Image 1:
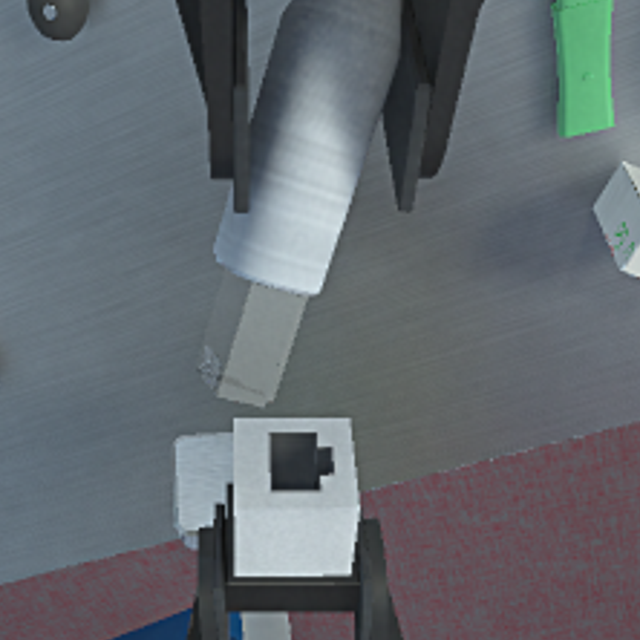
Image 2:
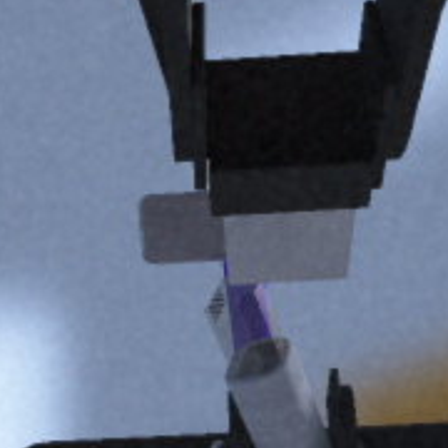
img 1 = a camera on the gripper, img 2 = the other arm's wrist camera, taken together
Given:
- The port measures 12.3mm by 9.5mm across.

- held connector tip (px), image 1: (228, 388)
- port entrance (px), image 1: (294, 461)
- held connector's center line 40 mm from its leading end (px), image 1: (332, 61)
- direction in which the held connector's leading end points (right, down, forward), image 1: [-0.30, 0.87, 0.39]
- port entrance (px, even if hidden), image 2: (284, 235)
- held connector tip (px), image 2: (228, 290)
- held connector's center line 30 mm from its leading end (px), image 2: (283, 419)
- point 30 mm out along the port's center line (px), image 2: (282, 345)
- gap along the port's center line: 18.6 mm
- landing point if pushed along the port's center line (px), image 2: (223, 216)
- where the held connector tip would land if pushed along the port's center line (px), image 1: (230, 484)

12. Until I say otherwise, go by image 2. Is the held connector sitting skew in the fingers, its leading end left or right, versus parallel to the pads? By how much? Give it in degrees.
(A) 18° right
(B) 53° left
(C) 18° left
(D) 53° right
C

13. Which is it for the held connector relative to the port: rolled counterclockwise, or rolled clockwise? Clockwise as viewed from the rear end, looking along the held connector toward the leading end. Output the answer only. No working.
counterclockwise

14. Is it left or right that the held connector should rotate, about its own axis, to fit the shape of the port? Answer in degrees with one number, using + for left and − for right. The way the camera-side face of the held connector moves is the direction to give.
-11

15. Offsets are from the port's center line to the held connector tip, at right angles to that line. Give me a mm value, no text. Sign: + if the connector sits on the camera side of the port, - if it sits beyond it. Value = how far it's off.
-4.4

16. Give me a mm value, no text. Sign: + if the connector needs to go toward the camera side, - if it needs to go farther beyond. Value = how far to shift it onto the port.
4.4

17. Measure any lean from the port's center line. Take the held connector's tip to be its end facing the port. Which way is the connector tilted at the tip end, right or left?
Left

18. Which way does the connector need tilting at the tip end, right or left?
Right

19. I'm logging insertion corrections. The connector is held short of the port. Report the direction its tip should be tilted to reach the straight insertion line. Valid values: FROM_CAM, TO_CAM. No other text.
TO_CAM

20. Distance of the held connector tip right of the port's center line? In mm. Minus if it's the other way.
-9.5

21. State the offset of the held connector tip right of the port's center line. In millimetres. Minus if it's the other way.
-9.5

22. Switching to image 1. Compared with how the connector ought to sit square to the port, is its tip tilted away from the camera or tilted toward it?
Toward it

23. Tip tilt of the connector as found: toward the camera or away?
As found, the tip is tilted 27° toward the camera.

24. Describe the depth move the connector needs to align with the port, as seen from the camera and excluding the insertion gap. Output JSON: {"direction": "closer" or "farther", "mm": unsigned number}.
{"direction": "farther", "mm": 4.9}

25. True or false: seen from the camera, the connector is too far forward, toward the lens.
True
